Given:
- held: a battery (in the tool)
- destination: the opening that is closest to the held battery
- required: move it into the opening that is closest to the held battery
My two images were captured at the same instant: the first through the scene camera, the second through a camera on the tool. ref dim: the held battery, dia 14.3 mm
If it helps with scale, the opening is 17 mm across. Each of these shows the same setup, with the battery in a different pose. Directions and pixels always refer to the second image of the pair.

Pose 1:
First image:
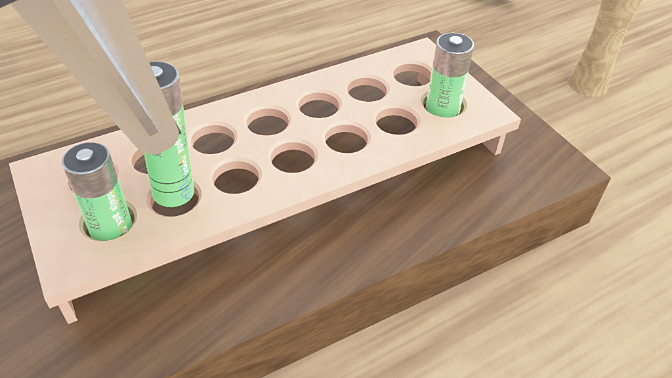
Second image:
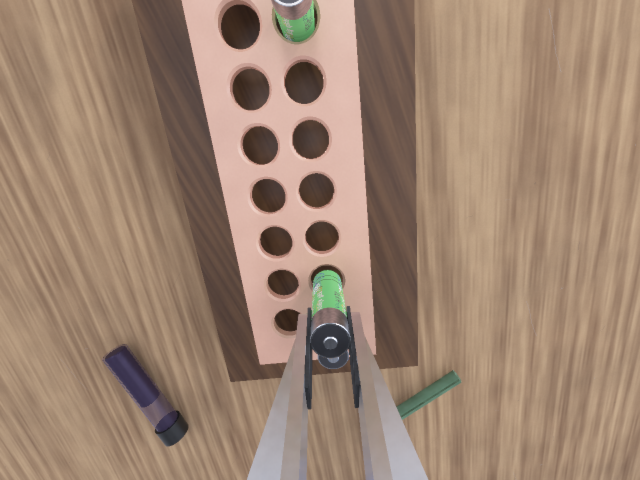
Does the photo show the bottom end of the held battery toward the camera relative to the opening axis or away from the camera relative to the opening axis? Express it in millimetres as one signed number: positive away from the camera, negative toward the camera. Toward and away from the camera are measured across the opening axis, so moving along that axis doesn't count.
0.0

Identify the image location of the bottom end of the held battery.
x=327, y=282

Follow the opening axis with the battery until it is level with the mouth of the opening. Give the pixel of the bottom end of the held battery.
x=327, y=281

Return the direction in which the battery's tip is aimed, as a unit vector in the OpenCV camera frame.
[0.00, -0.27, 0.96]

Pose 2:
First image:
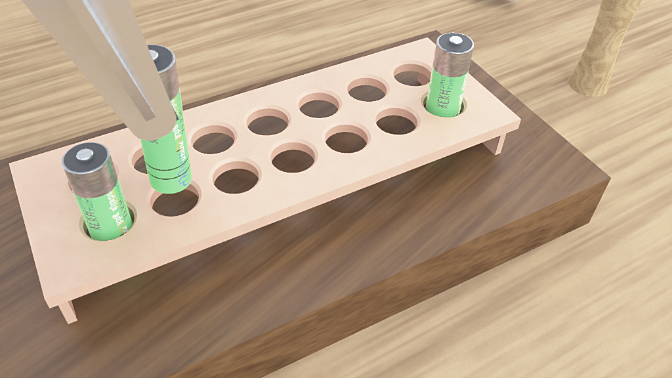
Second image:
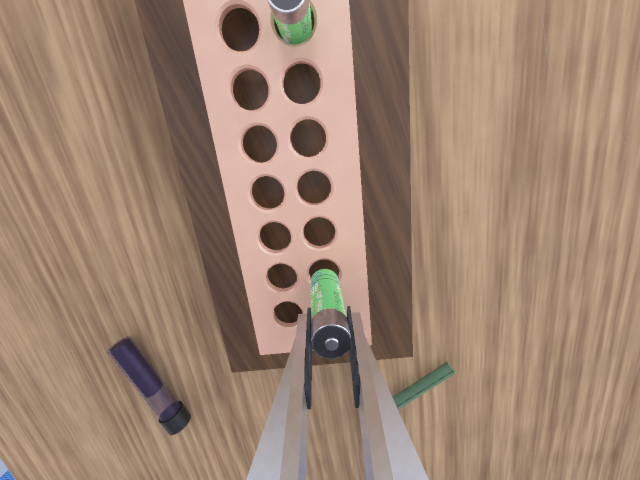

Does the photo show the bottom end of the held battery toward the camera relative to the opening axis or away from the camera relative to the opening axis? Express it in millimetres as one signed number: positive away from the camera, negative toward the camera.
-0.3

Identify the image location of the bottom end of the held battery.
x=324, y=281

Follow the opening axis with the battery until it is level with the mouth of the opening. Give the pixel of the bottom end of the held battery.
x=324, y=274

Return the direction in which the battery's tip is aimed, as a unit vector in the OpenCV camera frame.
[-0.03, -0.29, 0.96]

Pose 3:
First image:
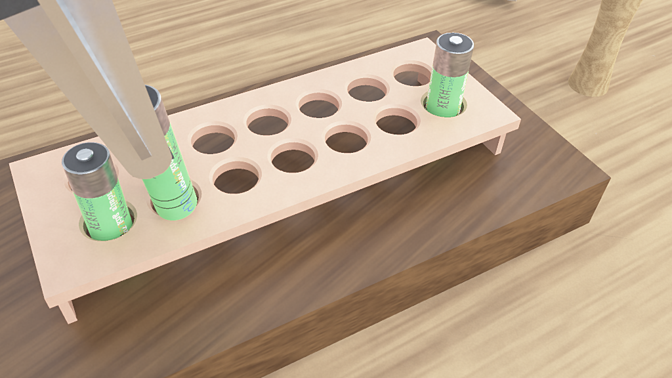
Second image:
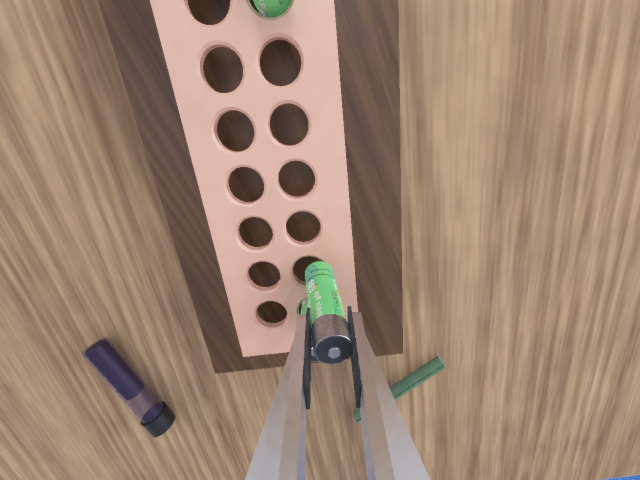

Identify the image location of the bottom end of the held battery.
x=318, y=273

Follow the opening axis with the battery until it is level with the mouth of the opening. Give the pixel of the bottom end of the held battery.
x=318, y=272

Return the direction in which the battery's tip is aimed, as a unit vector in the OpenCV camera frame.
[-0.11, -0.45, 0.89]
